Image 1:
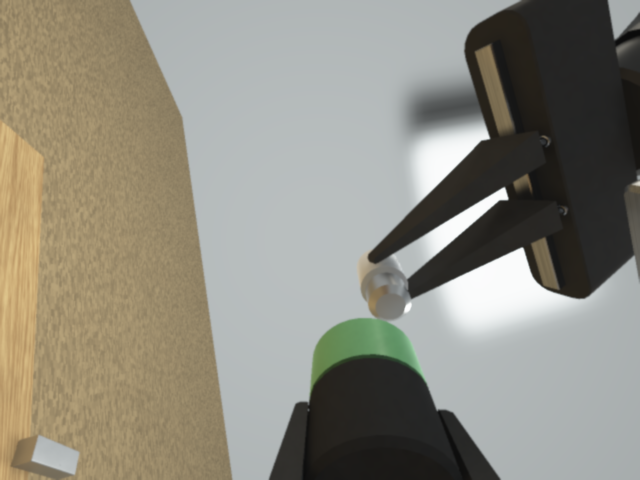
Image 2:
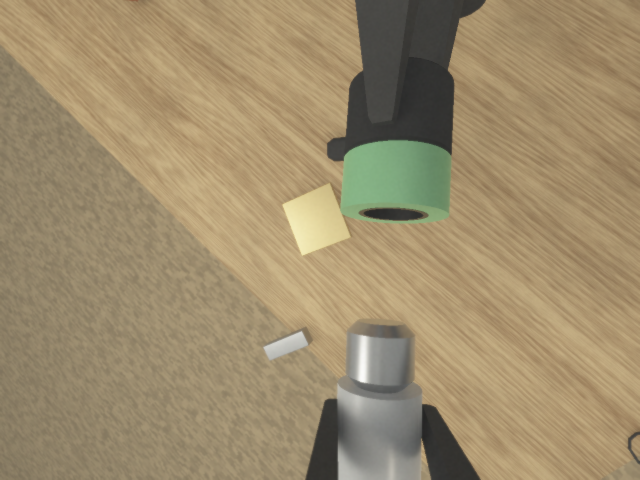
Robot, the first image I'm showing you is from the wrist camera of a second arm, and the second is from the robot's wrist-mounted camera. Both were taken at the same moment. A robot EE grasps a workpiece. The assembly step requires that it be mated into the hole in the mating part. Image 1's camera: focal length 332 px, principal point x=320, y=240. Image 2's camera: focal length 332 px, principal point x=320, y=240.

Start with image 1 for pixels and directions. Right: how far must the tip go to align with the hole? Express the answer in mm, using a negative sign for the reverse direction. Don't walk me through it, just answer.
-12.1
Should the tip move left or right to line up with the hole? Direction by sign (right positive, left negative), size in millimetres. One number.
-12.1
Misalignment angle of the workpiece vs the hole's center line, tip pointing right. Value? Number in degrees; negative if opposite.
0
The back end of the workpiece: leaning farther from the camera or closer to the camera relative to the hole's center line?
closer
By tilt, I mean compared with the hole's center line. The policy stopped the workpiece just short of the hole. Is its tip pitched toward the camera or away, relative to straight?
Its tip is pitched away from the camera.
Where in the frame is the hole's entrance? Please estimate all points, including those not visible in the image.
x=363, y=362
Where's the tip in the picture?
x=390, y=306
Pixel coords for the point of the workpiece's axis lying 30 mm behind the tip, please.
x=378, y=270
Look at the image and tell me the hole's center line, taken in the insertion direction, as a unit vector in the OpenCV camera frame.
[-0.03, 0.32, -0.95]
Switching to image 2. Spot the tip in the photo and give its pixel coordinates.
x=380, y=321
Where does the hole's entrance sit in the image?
x=392, y=214
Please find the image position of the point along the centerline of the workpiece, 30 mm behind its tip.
x=376, y=460
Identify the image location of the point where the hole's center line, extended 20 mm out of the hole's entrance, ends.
x=388, y=288
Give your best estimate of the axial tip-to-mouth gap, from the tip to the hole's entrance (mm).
27.5 mm
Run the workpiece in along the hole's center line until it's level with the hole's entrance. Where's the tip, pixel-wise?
x=387, y=204
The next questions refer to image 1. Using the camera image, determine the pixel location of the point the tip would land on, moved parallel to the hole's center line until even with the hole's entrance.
x=407, y=357
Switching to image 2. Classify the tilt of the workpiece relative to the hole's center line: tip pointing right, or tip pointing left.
left
